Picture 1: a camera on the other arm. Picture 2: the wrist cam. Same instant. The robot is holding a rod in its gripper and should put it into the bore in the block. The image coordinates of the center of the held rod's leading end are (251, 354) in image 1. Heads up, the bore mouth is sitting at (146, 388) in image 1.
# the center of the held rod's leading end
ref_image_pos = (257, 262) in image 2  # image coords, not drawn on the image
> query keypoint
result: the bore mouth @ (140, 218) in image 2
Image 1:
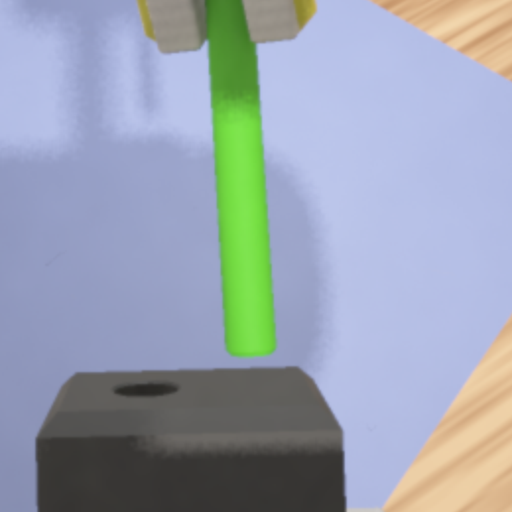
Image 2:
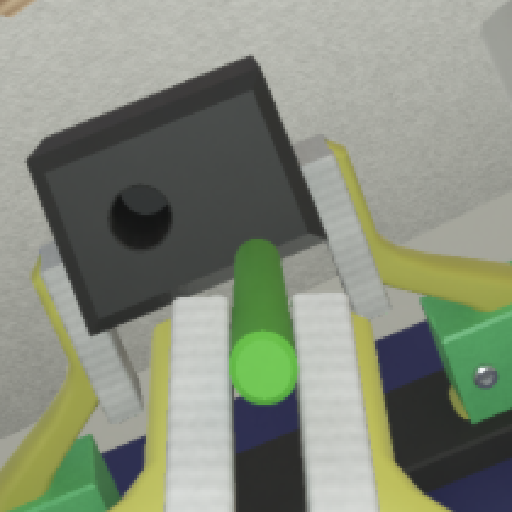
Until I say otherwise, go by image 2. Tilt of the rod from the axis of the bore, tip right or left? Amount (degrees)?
Right, 2.8 degrees

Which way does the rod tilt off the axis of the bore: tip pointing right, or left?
Right

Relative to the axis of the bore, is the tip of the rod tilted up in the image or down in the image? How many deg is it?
Down, 3.9 degrees

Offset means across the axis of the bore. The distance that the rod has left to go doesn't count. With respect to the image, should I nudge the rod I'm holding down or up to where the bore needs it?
up

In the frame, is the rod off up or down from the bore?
down

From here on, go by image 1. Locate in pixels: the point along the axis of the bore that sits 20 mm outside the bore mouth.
(141, 229)

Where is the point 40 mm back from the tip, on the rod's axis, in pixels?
(230, 20)

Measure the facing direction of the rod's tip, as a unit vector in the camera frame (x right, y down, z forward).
[0.05, 0.99, -0.15]

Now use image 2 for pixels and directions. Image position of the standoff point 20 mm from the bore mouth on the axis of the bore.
(134, 252)

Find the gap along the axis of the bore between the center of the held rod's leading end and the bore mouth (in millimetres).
5.9 mm

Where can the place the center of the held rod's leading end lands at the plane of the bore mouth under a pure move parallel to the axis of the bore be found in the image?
(255, 251)

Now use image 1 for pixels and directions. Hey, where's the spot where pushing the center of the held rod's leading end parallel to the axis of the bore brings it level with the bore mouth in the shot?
(253, 405)

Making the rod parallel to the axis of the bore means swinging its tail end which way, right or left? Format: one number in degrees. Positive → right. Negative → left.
1.2

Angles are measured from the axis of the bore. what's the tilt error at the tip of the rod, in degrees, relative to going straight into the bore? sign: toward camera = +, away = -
+4.6°
